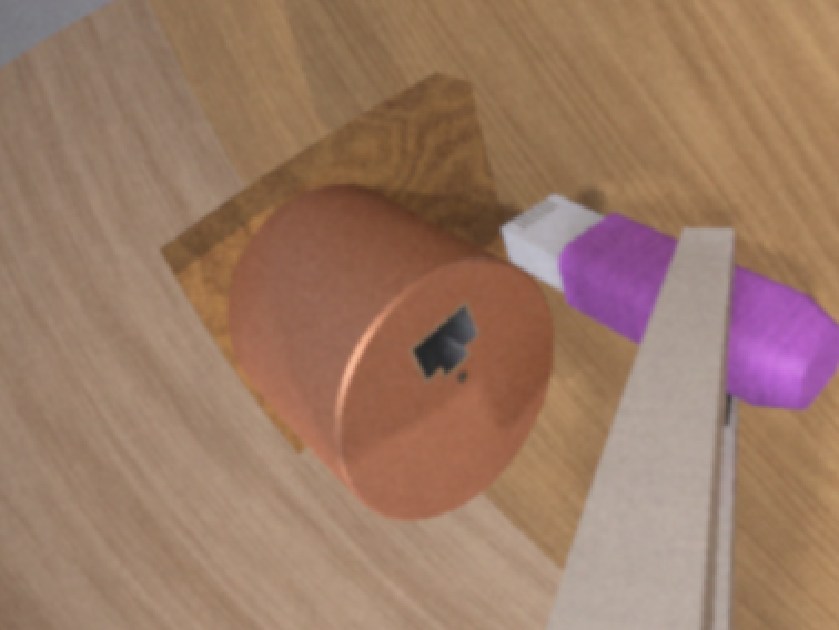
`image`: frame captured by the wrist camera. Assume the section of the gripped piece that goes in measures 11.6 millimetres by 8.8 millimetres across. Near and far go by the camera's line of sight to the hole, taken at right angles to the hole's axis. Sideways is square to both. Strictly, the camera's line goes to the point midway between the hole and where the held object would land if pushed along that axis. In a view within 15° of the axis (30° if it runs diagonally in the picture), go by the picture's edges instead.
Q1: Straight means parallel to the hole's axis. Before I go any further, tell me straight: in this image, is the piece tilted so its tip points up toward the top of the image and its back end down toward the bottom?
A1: Yes
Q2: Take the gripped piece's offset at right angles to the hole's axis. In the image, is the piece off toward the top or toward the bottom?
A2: Top
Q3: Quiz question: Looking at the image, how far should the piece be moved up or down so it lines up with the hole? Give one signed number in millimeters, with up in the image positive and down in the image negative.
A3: -23.4 mm
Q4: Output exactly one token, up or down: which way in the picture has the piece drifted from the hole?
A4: up
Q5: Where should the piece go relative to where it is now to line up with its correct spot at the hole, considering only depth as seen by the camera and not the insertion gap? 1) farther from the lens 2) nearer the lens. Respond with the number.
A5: 2
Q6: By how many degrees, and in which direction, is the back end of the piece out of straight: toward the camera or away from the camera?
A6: 4.1°, toward the camera
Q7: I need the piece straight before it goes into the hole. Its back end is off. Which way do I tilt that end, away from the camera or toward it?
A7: Away from the camera.
